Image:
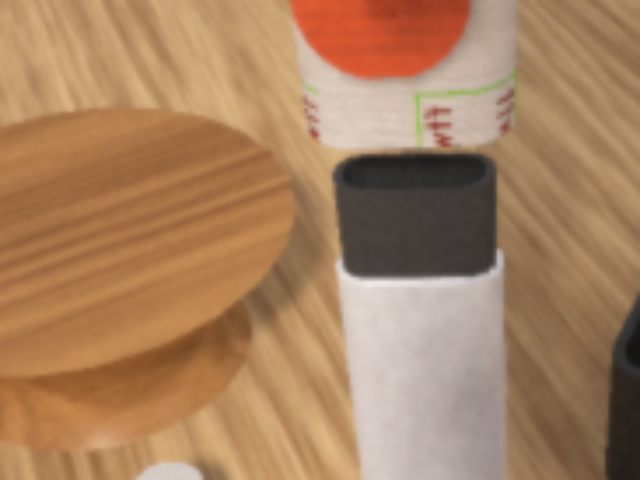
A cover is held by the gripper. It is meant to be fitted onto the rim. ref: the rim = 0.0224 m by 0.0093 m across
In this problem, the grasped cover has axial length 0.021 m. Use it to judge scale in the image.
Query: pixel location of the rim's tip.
[414, 171]

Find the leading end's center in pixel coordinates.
[410, 119]

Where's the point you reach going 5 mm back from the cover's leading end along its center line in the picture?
[408, 85]

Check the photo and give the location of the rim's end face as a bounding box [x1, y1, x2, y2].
[333, 151, 495, 191]

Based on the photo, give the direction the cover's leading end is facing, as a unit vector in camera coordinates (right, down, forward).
[0.05, 0.73, 0.68]

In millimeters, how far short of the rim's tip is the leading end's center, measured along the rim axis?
8.0 mm

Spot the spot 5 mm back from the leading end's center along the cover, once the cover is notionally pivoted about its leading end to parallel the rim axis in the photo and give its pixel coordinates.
[408, 85]

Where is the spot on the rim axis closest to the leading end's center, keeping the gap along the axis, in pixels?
[410, 119]

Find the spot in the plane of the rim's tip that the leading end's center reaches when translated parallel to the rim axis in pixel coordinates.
[414, 171]

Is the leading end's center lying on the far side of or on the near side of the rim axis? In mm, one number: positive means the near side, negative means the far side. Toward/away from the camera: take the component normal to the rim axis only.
0.0

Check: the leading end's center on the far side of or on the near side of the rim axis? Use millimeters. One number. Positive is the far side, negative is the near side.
0.0

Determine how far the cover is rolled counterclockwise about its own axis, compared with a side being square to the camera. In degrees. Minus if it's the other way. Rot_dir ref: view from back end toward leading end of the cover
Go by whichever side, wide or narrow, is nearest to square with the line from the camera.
-4

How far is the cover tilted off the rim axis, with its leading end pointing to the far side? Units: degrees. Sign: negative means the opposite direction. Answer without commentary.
0

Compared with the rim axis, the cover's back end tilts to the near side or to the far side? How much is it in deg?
0°
